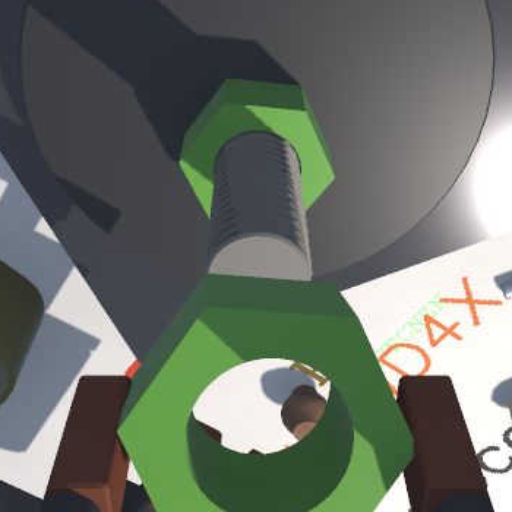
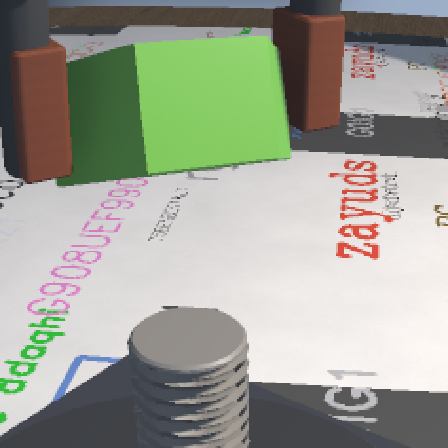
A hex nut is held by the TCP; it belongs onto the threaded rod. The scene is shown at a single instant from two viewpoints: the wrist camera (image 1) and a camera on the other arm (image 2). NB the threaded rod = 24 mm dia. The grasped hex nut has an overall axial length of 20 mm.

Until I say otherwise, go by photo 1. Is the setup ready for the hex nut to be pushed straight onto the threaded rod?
No. Swing the hex nut's tail end 4° left and 21° away from the camera, pivoting on its leading end. Shift the hex nut 0.10 cm away from the camera. Then slide it straight on.
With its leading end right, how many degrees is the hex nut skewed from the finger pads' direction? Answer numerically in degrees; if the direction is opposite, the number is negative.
-4
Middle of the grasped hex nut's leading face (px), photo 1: [259, 385]
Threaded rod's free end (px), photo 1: [258, 279]
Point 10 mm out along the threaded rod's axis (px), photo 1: [258, 308]
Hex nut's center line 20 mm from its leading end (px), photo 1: [269, 439]
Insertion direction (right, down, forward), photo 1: [0.00, -0.44, 0.90]
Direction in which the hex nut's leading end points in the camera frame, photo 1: [-0.07, -0.08, 0.99]
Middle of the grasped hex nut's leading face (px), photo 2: [179, 172]
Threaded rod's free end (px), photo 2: [187, 334]
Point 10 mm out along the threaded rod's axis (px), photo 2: [185, 289]
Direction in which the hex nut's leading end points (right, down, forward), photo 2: [0.11, 0.99, 0.11]
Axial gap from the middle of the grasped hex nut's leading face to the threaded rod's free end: 3.31 cm
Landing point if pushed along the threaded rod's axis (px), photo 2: [185, 332]
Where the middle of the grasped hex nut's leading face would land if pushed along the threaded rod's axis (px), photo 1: [258, 275]
